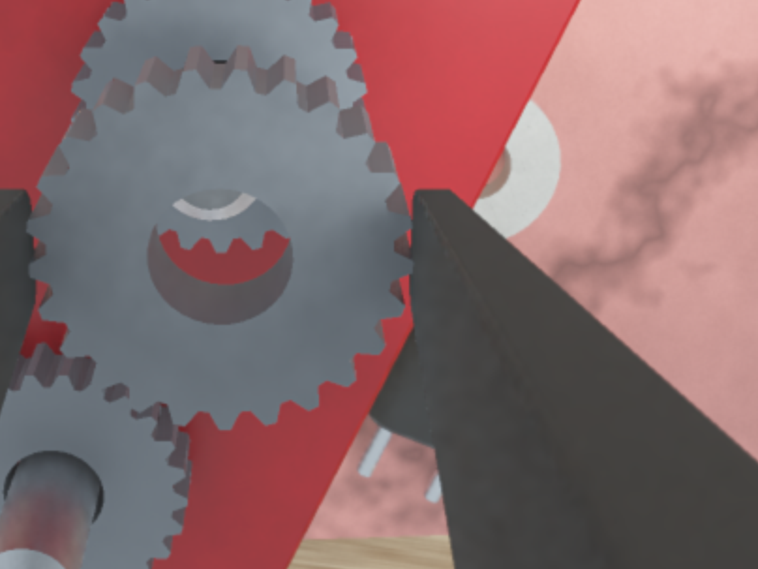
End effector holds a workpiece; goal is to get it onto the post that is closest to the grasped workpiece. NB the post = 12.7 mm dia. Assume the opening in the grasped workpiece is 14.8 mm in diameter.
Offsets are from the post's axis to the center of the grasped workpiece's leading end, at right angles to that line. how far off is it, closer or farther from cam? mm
farther, 2.4 mm

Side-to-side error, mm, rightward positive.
2.4 mm

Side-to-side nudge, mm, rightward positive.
-2.4 mm
